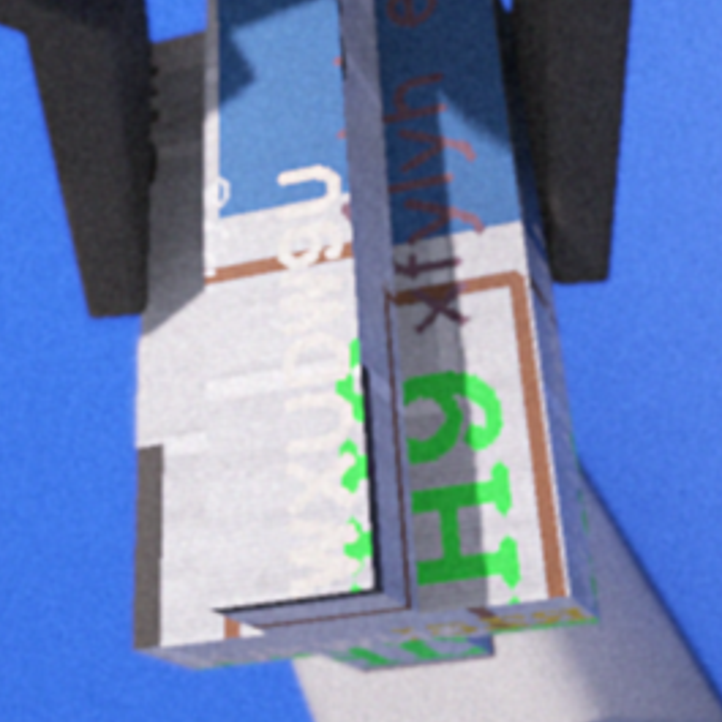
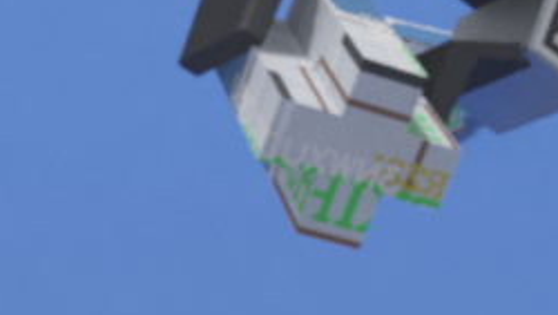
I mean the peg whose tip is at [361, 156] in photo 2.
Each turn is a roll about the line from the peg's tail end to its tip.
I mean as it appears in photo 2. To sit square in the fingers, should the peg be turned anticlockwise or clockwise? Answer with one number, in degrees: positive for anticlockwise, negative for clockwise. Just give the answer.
-17

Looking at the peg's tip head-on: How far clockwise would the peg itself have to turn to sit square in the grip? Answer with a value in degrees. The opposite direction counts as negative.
17

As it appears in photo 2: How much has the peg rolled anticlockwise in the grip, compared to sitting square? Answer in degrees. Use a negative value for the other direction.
17

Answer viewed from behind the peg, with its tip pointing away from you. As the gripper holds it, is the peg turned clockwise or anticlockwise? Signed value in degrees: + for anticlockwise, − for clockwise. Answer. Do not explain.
-17
